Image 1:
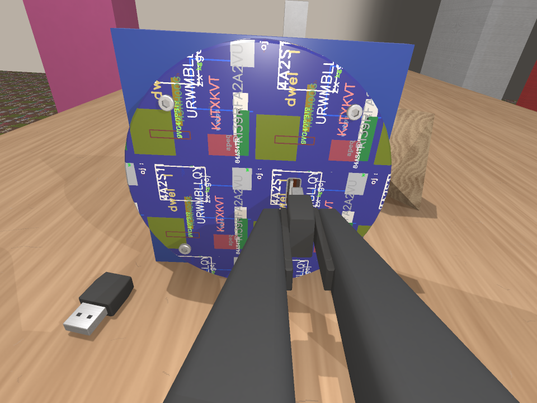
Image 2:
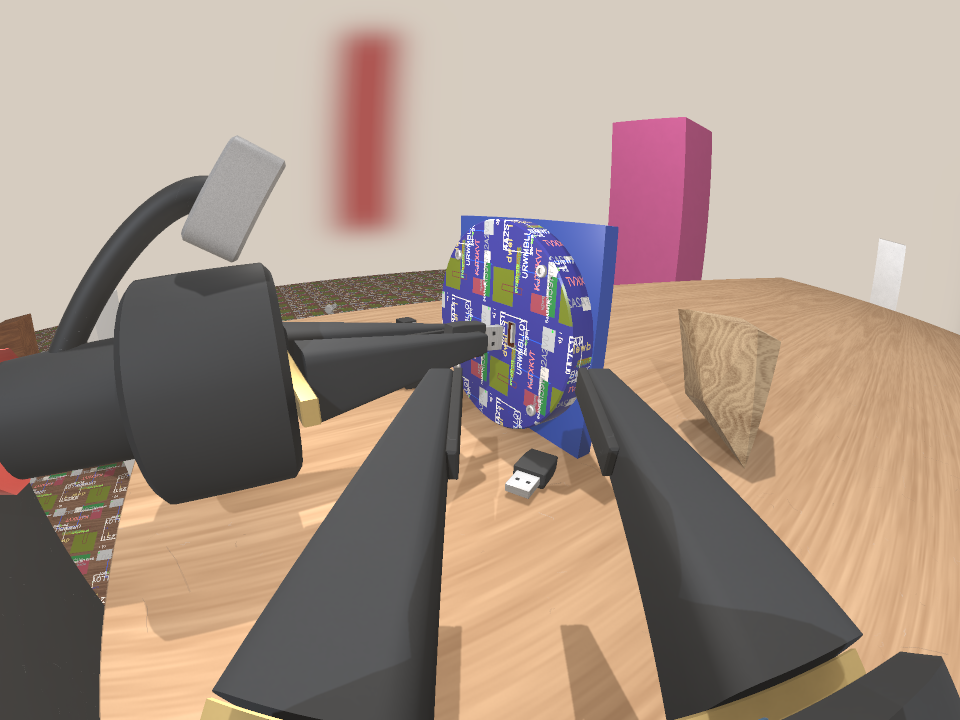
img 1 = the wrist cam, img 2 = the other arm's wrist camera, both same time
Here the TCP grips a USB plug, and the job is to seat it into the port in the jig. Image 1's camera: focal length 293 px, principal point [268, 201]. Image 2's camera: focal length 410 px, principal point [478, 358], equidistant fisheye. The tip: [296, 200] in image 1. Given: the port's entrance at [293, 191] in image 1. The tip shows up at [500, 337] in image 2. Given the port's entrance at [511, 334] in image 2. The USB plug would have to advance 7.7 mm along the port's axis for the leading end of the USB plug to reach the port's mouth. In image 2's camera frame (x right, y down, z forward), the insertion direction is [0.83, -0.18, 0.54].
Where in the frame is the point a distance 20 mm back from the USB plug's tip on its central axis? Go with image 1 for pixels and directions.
[299, 223]
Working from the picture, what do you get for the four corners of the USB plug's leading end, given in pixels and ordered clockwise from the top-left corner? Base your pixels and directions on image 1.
[291, 187], [302, 187], [301, 212], [290, 212]
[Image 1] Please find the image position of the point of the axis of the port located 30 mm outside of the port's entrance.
[299, 232]
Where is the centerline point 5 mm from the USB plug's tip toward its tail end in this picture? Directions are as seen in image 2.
[492, 337]
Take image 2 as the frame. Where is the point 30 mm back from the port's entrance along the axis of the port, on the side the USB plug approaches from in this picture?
[461, 343]
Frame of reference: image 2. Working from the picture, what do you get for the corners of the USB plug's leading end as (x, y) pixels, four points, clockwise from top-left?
[498, 324], [503, 326], [501, 349], [496, 347]
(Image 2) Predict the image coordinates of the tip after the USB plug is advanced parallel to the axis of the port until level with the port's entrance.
[512, 334]
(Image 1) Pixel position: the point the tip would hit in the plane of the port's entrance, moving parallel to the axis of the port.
[294, 191]
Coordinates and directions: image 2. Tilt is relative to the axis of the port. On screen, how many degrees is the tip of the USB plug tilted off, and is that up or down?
5.5°, down
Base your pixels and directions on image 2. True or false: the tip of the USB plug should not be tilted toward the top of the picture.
False
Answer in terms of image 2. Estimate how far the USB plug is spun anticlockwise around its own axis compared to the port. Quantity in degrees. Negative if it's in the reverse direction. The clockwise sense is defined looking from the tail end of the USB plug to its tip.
+2.7
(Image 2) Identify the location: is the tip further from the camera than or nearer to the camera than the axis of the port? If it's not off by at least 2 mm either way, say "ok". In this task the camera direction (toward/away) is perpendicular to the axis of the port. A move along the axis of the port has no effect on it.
ok
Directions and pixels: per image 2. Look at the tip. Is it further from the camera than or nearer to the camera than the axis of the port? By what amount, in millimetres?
0.9 mm nearer
